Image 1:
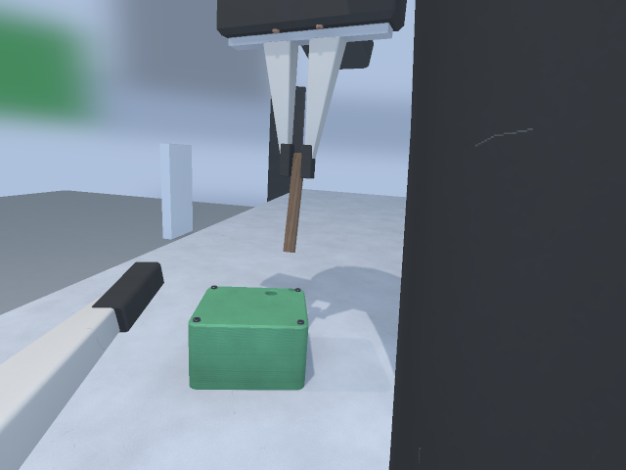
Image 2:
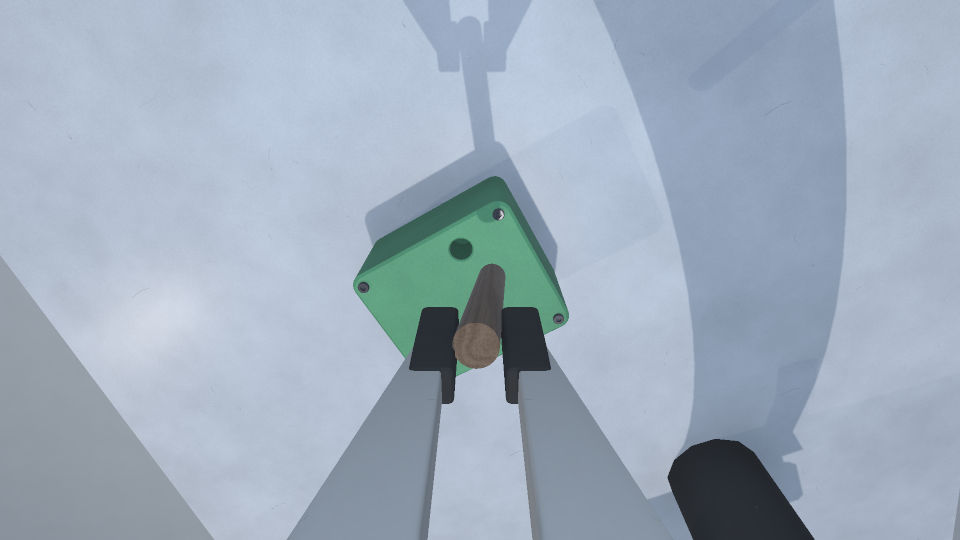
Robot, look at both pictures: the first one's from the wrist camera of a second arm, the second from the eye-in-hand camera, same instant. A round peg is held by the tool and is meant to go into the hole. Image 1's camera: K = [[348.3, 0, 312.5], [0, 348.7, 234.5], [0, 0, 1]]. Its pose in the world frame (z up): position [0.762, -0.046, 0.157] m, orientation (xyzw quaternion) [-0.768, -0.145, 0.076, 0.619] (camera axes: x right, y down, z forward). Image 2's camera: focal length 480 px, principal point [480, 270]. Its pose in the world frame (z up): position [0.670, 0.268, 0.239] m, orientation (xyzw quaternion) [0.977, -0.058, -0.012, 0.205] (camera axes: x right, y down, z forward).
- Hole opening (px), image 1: [271, 292]
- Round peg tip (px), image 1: [289, 252]
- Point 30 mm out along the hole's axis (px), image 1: [272, 256]
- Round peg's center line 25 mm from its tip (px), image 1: [292, 220]
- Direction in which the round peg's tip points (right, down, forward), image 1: [-0.11, 0.99, -0.03]
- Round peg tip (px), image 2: [492, 276]
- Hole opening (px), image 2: [461, 249]
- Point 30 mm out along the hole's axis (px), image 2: [458, 279]
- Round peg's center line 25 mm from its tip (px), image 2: [488, 291]
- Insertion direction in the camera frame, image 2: [0.00, -0.40, 0.92]
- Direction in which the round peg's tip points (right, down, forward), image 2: [0.07, -0.17, 0.98]
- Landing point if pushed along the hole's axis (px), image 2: [490, 242]
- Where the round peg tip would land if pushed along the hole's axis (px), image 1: [286, 294]
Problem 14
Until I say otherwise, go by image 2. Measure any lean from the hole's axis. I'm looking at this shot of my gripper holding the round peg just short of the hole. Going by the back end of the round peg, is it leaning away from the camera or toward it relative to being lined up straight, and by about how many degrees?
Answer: Toward the camera, 14°
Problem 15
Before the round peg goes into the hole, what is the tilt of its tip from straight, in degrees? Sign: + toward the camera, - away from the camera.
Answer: -14°
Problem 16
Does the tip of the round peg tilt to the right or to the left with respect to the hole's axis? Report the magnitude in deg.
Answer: Right, 4 degrees
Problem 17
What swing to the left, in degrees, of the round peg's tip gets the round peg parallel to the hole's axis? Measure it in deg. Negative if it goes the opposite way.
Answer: 4
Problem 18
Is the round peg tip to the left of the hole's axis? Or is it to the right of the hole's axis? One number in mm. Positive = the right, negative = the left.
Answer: 12.3
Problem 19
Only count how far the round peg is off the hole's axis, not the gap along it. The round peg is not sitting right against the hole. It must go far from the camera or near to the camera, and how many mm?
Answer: Far from the camera, by 3.7 mm.
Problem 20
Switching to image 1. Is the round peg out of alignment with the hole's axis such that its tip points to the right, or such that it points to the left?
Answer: Left
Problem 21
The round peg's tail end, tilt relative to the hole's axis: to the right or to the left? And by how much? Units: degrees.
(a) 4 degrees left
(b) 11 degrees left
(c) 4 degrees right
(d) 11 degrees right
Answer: c
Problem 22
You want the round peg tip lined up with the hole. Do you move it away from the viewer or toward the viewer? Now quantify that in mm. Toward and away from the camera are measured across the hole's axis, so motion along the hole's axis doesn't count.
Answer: Away, 3.3 mm
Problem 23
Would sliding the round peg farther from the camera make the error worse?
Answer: No
